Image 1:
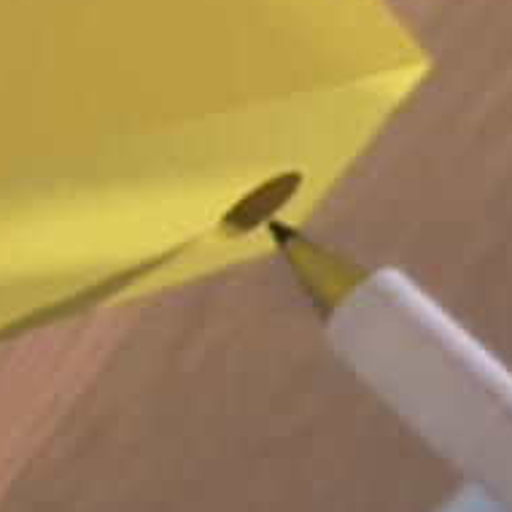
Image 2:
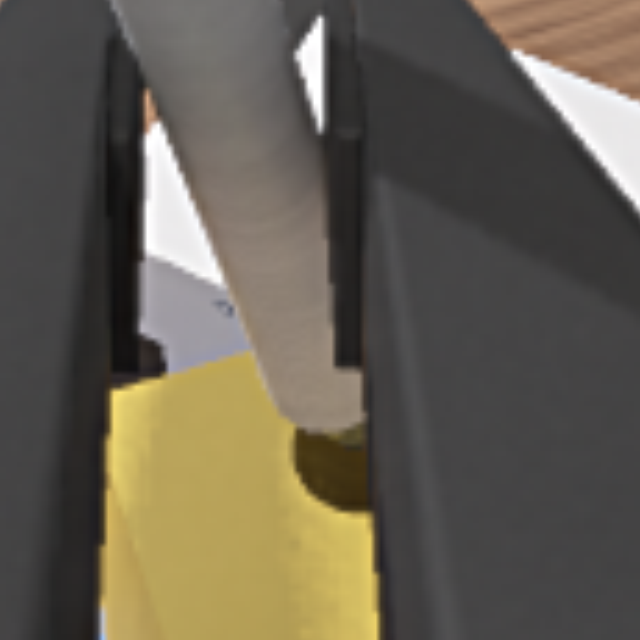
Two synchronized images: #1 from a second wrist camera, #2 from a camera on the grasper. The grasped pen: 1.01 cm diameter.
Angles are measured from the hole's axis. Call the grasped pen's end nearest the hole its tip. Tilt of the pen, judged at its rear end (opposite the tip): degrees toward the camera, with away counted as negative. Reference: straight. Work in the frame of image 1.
9°
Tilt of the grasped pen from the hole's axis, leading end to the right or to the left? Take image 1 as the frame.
left
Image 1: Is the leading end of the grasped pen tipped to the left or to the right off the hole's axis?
left
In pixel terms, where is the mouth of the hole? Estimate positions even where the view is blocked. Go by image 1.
(257, 206)
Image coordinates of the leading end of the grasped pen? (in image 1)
(270, 222)
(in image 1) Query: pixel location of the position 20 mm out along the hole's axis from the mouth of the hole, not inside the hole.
(375, 355)
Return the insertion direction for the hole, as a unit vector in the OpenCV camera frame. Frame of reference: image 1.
[-0.64, -0.75, 0.17]
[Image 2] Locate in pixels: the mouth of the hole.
(359, 451)
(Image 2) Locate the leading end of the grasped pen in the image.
(356, 446)
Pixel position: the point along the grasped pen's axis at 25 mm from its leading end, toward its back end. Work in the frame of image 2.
(305, 304)
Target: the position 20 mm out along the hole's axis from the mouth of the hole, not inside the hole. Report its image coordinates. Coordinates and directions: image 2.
(365, 318)
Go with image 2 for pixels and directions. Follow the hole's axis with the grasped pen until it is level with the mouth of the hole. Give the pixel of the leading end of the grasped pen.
(355, 461)
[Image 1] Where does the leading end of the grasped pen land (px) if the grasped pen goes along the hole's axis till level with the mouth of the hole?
(255, 204)
